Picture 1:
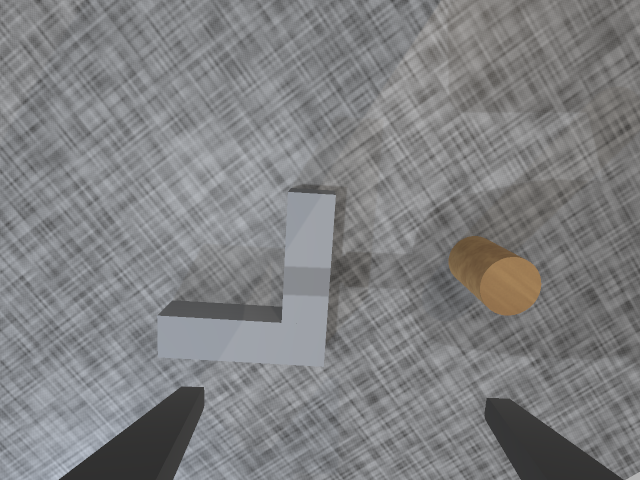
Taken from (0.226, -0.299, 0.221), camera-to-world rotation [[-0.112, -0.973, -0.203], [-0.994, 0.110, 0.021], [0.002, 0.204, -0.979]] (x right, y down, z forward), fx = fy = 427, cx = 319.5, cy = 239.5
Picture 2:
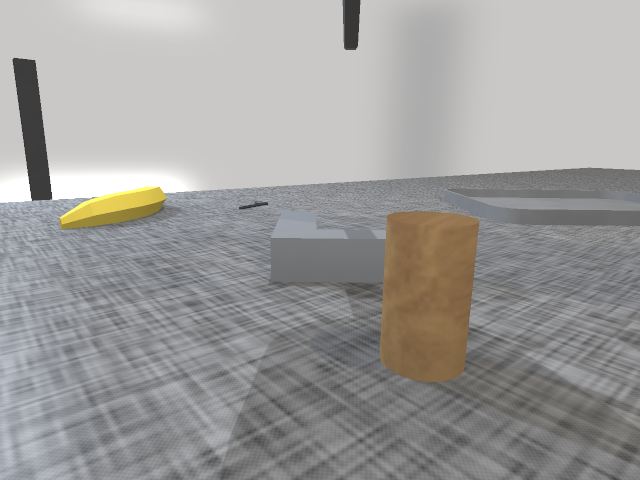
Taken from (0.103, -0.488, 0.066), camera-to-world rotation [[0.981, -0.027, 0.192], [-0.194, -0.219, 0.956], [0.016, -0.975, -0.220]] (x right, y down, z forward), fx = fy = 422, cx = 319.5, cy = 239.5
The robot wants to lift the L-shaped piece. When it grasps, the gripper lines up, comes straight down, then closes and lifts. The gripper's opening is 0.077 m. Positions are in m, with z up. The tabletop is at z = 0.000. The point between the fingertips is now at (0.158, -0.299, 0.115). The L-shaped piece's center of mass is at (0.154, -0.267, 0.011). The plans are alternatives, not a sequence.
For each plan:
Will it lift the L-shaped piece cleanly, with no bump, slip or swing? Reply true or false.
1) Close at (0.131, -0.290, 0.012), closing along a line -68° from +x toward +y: false
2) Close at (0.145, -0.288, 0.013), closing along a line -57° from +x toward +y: false
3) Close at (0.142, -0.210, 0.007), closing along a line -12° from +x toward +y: true
